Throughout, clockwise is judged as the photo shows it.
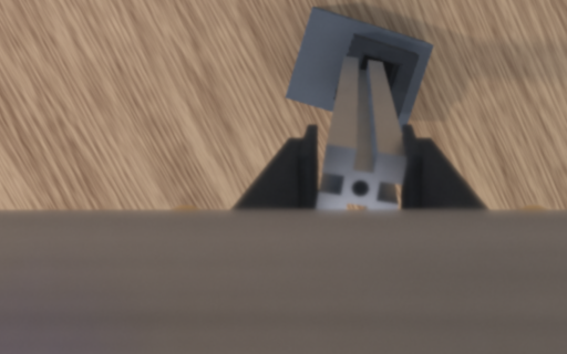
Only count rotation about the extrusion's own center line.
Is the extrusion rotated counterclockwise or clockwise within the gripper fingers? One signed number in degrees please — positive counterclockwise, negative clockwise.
-9
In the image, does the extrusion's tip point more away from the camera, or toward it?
Away
